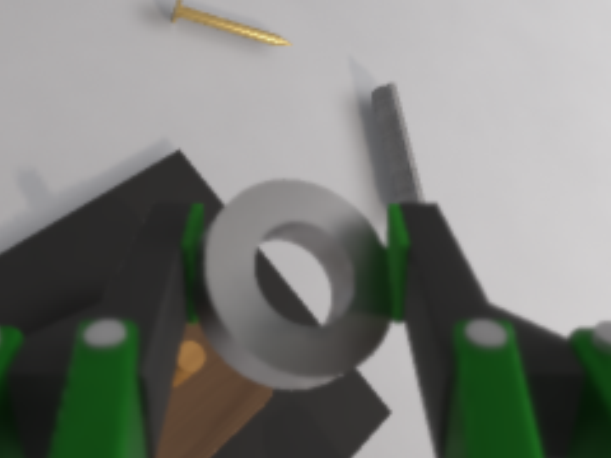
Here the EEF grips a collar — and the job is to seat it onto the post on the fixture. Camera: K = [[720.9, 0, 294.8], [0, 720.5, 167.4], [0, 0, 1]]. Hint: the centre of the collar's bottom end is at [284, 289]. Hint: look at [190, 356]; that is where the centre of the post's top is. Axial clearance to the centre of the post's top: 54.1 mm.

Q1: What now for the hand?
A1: It's lined up and straight, so push it straight on.
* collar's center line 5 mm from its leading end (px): [296, 279]
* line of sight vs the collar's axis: 30°
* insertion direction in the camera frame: [-0.41, 0.45, 0.79]
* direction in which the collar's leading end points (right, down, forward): [-0.41, 0.45, 0.79]
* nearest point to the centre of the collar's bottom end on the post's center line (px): [285, 276]
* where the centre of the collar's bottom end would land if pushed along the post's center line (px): [189, 366]
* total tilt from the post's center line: 0°
